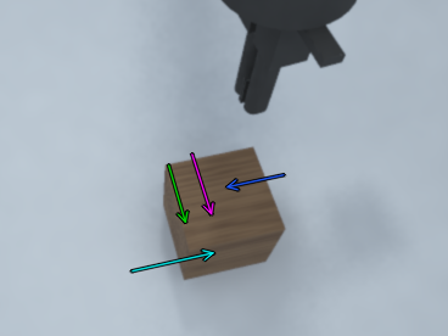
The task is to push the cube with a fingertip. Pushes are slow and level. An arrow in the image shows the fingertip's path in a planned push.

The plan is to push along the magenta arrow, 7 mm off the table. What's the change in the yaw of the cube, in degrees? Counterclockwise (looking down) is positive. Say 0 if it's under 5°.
0
